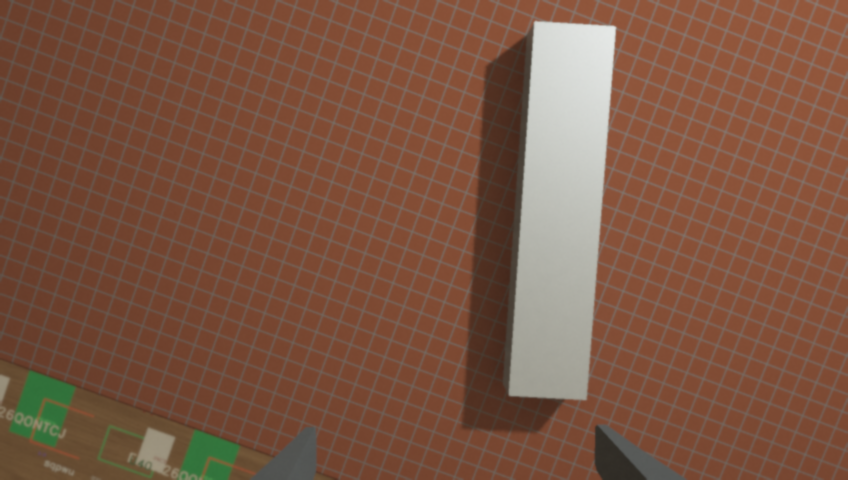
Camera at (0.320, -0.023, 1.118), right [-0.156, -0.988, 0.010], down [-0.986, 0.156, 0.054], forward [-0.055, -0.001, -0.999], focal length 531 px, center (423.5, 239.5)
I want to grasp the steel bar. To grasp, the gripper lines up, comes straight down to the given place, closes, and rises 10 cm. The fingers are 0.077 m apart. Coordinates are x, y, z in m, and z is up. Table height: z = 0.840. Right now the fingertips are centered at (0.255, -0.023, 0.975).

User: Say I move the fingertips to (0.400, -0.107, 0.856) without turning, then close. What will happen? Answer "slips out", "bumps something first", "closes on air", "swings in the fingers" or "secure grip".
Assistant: swings in the fingers
